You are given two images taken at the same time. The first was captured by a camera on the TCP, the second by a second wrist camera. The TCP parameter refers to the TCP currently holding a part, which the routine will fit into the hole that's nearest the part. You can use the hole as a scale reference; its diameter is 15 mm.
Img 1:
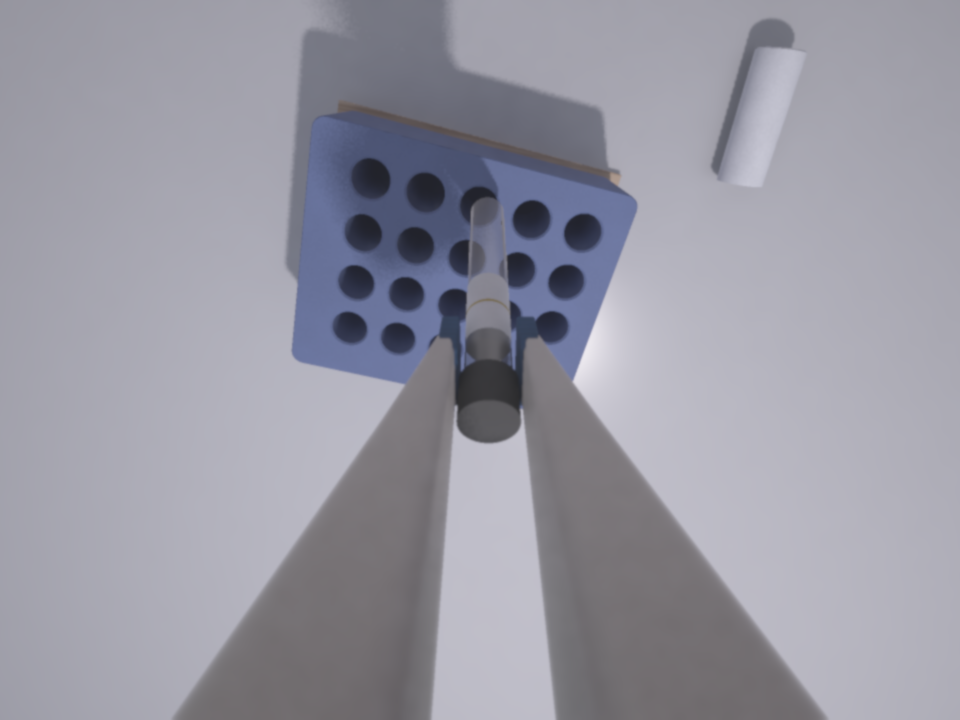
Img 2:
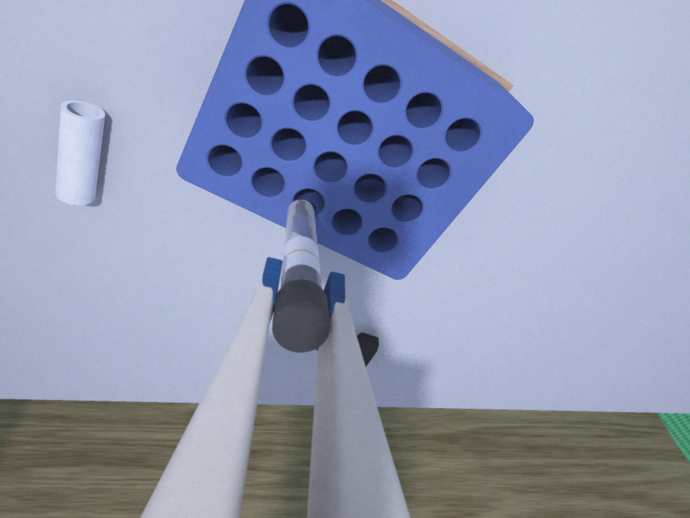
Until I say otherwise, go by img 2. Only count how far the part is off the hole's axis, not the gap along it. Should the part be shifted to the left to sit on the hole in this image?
No
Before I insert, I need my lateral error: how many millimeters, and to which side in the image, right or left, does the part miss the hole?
3 mm, left
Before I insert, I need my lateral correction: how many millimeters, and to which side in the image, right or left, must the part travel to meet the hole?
3 mm, right
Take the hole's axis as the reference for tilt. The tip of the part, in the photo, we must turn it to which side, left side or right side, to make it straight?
right
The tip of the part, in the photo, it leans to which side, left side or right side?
left
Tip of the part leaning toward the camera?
No
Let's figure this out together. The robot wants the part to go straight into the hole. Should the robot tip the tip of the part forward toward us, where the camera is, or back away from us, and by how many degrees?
Forward toward us, 14 degrees.
